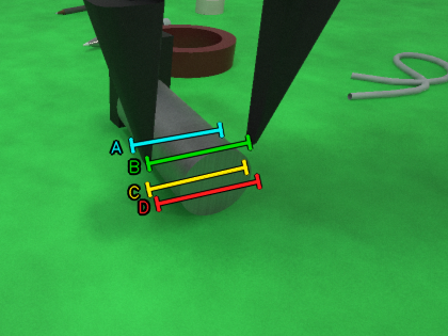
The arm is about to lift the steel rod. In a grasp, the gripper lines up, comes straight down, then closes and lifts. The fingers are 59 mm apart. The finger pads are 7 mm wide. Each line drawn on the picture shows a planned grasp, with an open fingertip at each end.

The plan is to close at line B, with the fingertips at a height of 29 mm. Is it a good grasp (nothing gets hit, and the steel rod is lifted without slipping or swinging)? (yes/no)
no
